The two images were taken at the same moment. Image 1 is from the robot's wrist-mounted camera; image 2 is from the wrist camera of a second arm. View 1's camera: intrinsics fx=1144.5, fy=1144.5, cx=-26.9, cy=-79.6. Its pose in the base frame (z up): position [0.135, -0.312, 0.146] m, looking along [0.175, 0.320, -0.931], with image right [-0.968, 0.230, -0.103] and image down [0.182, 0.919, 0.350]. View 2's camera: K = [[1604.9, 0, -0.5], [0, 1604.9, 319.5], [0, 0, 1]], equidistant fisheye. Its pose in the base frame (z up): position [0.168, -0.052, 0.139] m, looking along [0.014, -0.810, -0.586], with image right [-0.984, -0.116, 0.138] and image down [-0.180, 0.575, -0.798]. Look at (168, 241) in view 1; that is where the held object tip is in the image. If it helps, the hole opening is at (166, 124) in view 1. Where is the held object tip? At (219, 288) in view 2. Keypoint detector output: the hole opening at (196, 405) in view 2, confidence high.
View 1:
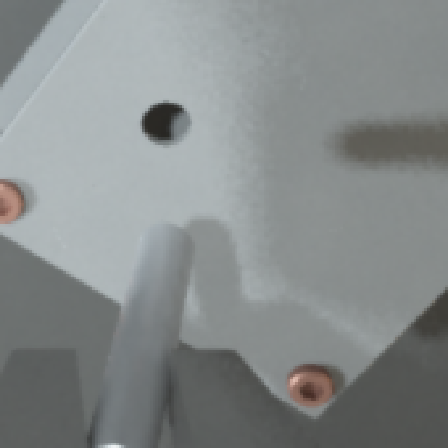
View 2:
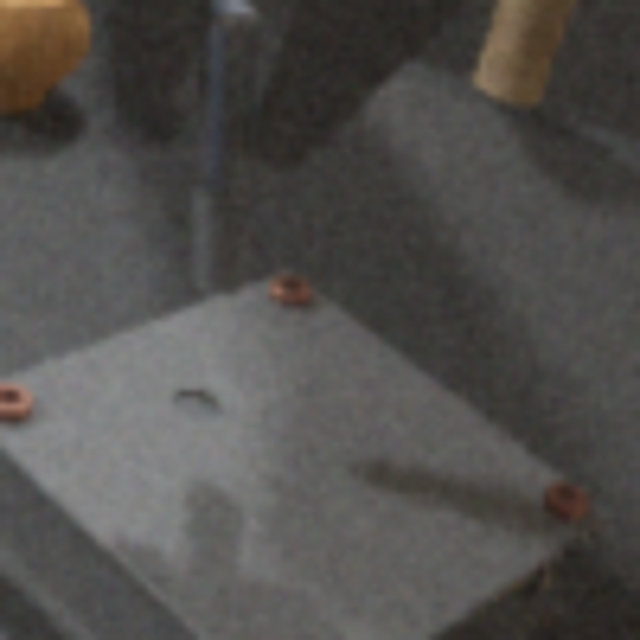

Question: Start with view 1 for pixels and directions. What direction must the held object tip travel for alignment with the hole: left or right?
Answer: right
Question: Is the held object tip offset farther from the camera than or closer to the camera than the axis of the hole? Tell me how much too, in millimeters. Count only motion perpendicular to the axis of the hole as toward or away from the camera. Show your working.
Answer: View 1: tip at (168, 241), hole at (166, 124)
View 2: tip at (219, 288), hole at (196, 405)
Let g be the gap along the axis, d the offset away from view 1's camera, and s the offset to the right in view 1
s ≈ -1.3 mm
In view 1 it looks 14.3 mm out along the axis: 0.51 g + 0.86 d + 0.01 s = 14.3
In view 2 it looks 15.3 mm out along the axis: 0.8 g - 0.61 d + 0.03 s = 15.3
Solving: g = 21.9 mm, d = 3.6 mm
=> 3.6 mm farther
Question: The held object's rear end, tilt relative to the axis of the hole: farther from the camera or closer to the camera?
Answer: closer
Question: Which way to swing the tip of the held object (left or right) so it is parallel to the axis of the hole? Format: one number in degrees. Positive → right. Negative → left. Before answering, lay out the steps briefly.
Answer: Tip at (168, 241)
30 mm back along its center line: (128, 416)
If it were straight, that would be at (185, 425)
The difference has a component of 55.1 px left
At about 10.09 px/mm, that's 55.1 / 10.09 = 5.5 mm
Its rear end leans asin(5.5 / 30) = 11° that way, so its tip points right
=> -11
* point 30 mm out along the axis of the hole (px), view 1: (180, 256)
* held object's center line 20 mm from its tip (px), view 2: (225, 150)
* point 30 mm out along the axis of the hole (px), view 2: (245, 225)
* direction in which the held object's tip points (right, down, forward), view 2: [0.03, 0.84, 0.54]
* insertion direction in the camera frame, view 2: [-0.14, 0.80, 0.59]
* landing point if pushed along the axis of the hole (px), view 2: (185, 418)
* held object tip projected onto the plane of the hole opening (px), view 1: (159, 146)
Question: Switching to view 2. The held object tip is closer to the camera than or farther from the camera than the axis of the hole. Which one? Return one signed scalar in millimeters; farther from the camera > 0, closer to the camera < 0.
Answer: -3.7
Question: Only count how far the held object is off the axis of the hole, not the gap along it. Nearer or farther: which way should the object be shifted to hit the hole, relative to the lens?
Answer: Farther
